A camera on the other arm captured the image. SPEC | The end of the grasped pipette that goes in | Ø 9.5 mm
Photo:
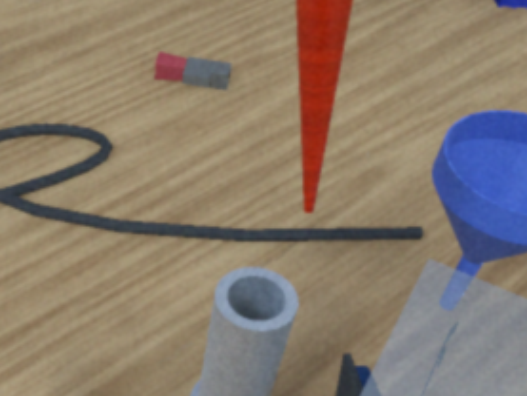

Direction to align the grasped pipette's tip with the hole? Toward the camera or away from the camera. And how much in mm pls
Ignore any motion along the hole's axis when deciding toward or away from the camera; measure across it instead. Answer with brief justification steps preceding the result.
Bottom at (308, 210), hole at (256, 297)
Gap along the axis ≈ 29.6 mm
Pushed straight in, it lands at (279, 312)
Its miss has a component of 8.6 px toward the camera
Scale that way ≈ 3.42 px/mm
Offset = 8.6 / 3.42 = 2.5 mm
Answer: away, 2.5 mm

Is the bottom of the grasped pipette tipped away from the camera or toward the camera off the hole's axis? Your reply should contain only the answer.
toward

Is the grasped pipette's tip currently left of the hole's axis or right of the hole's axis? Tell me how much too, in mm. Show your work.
Bottom at (308, 210), hole at (256, 297)
Gap along the axis ≈ 29.6 mm
Pushed straight in, it lands at (279, 312)
Its miss has a component of 26.0 px right
Scale that way ≈ 4.59 px/mm
Offset = 26.0 / 4.59 = 5.7 mm
Answer: right, 5.7 mm

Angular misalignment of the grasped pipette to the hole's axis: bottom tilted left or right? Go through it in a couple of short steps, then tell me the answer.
Bottom at (308, 210)
30 mm back along its center line: (320, 47)
If it were straight, that would be at (351, 61)
The difference has a component of 33.0 px left
At about 6.57 px/mm, that's 33.0 / 6.57 = 5.0 mm
Its rear end leans asin(5.0 / 30) = 10° that way, so its bottom points right
Answer: right

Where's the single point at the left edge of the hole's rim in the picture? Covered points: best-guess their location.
(227, 290)

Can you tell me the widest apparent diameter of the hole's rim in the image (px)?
60 px

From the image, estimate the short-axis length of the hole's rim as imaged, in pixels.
44 px

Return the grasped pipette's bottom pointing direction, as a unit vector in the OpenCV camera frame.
[0.08, 0.70, 0.71]

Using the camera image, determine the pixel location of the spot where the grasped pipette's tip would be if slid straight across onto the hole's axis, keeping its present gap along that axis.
(281, 194)
